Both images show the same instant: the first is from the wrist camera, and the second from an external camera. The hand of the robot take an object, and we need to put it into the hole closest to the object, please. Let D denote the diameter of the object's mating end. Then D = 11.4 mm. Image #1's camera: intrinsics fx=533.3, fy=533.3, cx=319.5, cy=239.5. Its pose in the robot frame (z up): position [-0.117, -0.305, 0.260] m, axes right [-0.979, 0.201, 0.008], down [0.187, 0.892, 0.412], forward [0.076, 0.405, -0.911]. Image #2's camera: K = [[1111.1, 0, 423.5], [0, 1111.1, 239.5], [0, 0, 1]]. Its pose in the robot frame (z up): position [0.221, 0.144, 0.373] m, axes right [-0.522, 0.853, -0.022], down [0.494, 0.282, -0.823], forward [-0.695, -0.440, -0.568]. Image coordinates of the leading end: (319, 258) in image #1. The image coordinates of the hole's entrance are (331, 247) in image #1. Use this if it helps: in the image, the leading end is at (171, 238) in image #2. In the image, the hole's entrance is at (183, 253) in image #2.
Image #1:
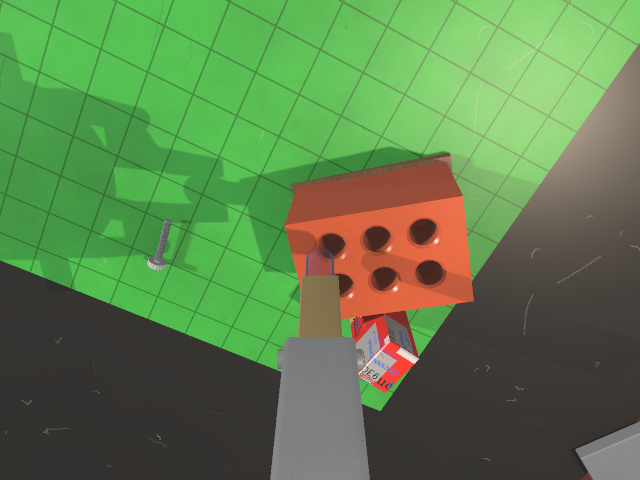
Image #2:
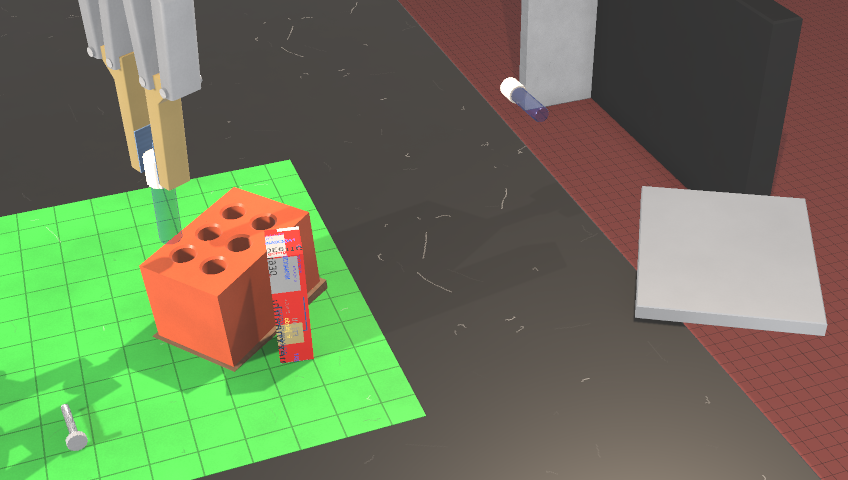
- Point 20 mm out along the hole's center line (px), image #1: (329, 269)
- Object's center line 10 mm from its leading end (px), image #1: (319, 270)
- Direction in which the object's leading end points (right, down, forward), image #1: [0.00, -0.46, 0.89]
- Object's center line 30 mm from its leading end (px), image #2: (163, 188)
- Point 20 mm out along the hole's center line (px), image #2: (175, 222)
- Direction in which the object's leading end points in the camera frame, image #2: [-0.01, 0.80, 0.60]
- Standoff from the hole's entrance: 12.1 mm
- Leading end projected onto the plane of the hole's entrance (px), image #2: (176, 257)
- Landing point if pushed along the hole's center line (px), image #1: (321, 245)
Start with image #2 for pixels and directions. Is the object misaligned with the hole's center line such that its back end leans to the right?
Yes
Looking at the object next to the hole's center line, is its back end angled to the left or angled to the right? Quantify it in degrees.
Right, 4°
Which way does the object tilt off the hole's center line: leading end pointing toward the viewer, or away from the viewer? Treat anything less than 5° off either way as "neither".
neither
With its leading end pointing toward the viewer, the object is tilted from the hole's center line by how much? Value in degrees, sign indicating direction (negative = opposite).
0
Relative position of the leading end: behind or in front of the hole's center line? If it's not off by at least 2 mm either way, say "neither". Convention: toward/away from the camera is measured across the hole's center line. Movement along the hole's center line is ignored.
neither
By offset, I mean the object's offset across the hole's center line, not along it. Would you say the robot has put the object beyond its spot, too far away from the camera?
No
